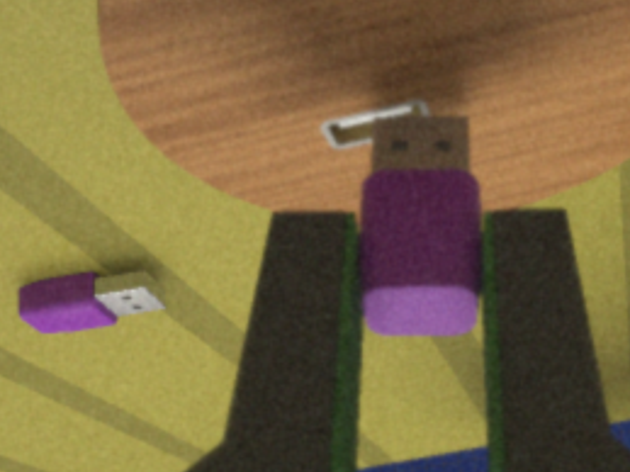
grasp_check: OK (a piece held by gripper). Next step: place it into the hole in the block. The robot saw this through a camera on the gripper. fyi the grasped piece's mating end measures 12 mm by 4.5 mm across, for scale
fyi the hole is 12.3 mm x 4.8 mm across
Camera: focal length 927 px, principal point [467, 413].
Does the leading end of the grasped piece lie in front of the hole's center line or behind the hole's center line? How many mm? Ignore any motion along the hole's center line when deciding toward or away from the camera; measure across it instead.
in front, 2.5 mm
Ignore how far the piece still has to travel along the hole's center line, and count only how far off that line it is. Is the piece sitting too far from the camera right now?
No
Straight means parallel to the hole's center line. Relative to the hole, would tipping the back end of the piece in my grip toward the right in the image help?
Yes
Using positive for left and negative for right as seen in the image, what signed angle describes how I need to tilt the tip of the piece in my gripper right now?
6°
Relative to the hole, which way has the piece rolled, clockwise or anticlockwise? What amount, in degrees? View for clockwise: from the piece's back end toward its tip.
clockwise, 12°
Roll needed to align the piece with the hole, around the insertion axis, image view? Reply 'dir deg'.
ccw 12
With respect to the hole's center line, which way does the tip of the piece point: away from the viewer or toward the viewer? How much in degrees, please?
away, 15°
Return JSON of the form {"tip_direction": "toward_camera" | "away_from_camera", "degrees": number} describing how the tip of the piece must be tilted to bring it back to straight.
{"tip_direction": "toward_camera", "degrees": 15}
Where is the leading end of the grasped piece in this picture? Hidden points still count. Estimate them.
[421, 128]
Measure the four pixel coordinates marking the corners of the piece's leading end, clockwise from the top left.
[372, 114], [469, 114], [468, 142], [375, 143]
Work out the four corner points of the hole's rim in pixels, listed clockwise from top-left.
[326, 125], [418, 103], [427, 125], [337, 145]
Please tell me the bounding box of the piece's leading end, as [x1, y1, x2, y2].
[372, 114, 469, 143]
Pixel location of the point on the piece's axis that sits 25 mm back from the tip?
[420, 280]
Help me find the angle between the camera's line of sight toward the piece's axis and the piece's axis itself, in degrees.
41°
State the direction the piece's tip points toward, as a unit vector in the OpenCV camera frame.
[-0.02, -0.84, 0.54]
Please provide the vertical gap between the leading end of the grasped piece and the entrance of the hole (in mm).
3.1 mm
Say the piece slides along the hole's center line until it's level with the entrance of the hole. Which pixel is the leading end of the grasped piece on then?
[418, 108]
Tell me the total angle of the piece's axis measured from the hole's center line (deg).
16°
